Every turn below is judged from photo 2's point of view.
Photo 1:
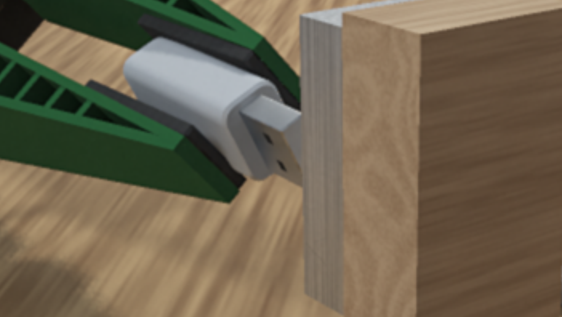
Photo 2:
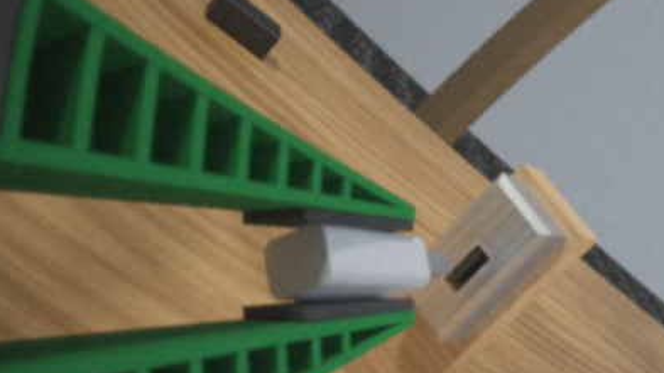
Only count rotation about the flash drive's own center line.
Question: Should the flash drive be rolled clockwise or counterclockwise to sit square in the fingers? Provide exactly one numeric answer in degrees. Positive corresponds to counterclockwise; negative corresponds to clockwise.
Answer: -15
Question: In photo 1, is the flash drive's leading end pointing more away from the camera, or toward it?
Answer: toward
